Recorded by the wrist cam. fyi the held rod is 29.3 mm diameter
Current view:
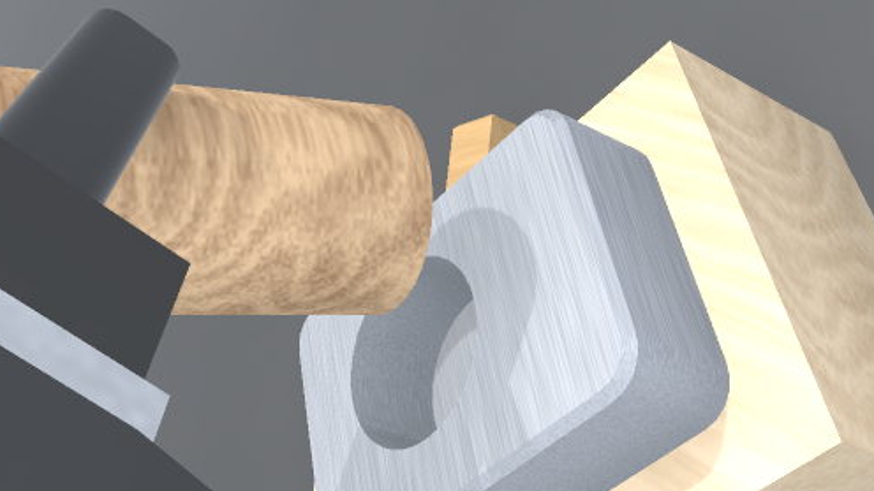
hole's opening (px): (410, 350)
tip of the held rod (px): (378, 209)
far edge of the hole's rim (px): (359, 329)
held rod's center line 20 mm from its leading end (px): (244, 202)
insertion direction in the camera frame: [0.75, 0.32, 0.59]
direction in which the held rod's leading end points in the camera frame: [0.84, 0.07, 0.53]
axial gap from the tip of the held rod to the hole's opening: 19 mm
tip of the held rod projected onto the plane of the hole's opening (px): (477, 245)
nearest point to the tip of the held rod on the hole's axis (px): (309, 321)

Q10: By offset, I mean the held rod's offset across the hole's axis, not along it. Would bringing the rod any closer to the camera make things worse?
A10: Yes

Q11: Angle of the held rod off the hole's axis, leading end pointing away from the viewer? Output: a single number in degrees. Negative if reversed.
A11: -5
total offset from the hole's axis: 20 mm
